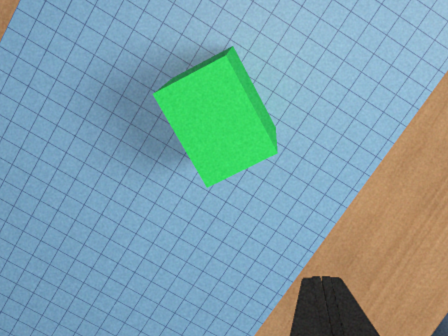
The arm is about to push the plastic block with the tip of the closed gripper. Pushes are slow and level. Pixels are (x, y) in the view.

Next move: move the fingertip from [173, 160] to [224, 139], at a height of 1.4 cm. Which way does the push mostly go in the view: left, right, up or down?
right

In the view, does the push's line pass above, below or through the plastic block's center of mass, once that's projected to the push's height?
Below it

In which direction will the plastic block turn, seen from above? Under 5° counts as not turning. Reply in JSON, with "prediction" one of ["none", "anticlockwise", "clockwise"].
{"prediction": "anticlockwise"}
